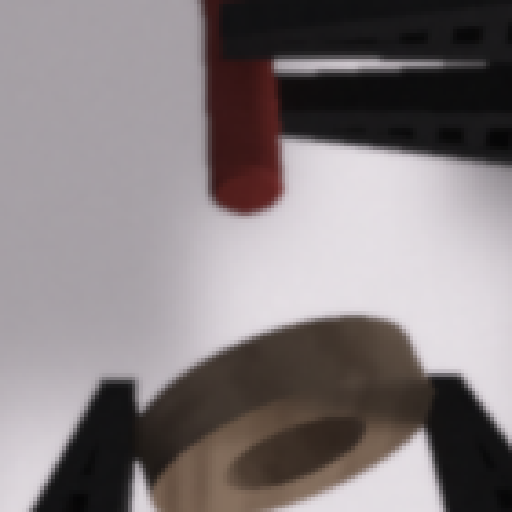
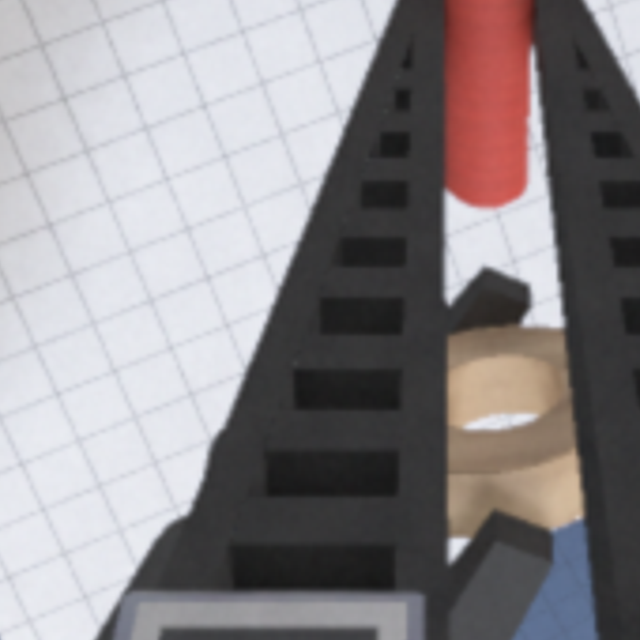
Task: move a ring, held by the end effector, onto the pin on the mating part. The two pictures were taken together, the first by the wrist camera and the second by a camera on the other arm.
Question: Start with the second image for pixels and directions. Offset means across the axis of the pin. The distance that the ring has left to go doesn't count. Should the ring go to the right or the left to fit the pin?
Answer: It should go to the left.

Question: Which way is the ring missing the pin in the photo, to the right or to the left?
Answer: It's missing it to the right.

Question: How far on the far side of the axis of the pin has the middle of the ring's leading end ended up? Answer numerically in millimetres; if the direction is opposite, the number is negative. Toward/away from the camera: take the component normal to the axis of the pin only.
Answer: -1.5

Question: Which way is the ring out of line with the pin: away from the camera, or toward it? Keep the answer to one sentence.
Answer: It is out of line toward the camera.

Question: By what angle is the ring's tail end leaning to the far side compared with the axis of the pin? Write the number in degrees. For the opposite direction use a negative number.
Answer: -17

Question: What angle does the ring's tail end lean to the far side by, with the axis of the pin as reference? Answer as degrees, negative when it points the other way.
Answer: -17

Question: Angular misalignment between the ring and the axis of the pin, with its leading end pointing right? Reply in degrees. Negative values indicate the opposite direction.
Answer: -8

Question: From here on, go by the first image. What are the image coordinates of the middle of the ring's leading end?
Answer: [272, 394]

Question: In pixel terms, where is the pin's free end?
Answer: [246, 195]

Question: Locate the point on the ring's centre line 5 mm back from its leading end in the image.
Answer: [287, 433]

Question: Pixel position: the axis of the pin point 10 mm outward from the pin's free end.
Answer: [250, 258]

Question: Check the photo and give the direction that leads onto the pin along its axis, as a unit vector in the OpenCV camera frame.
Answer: [-0.04, -0.76, 0.65]

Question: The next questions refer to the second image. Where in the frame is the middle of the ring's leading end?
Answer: [496, 391]

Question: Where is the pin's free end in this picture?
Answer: [485, 187]

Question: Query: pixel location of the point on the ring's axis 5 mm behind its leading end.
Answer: [501, 431]

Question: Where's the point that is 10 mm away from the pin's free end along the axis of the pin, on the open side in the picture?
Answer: [484, 258]

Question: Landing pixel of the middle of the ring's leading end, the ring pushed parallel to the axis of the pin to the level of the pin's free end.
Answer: [499, 195]

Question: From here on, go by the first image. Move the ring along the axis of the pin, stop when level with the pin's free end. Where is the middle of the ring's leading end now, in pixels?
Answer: [259, 203]

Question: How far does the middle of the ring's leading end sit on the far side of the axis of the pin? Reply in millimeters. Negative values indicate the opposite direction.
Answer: 1.6

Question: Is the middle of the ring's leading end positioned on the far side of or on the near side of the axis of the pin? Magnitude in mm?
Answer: 1.6 mm to the far side
